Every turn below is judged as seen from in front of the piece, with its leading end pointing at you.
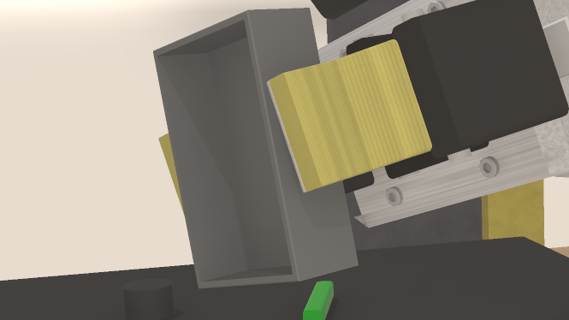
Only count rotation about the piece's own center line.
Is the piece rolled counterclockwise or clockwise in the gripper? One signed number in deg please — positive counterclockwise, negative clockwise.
-6
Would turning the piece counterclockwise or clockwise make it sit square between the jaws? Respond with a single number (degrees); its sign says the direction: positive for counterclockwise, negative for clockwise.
6
